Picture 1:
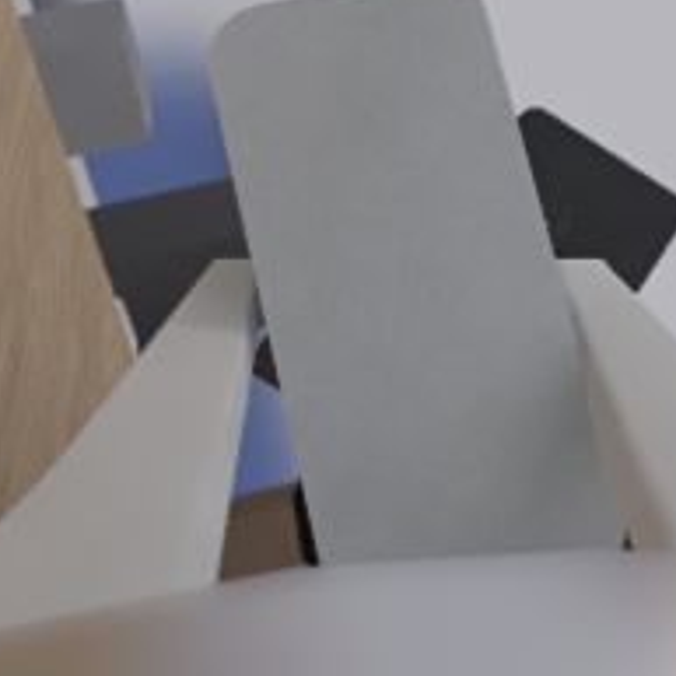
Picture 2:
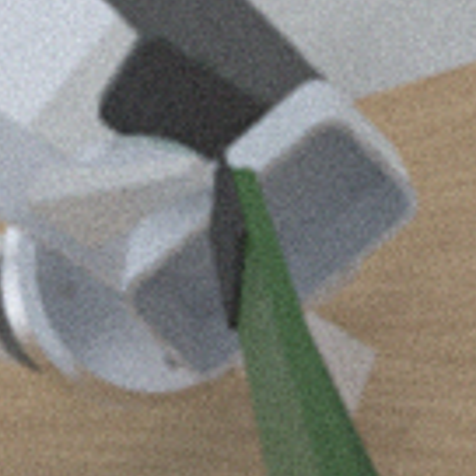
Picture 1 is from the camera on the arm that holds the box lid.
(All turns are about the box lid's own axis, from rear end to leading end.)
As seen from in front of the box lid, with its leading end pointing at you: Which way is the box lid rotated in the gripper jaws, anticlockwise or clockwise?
clockwise
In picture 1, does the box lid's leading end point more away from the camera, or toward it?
away
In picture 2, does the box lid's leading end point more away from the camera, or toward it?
toward
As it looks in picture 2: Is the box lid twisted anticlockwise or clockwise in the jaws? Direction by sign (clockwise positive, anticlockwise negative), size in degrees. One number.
13
